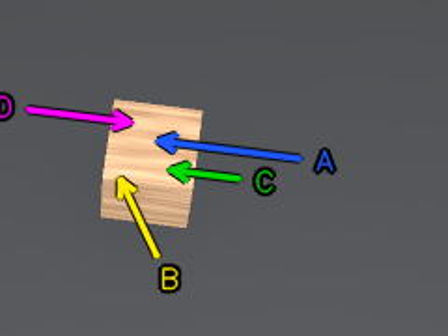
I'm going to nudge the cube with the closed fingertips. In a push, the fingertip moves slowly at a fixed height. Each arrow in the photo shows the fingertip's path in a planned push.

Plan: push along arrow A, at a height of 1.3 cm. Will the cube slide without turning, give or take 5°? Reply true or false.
false
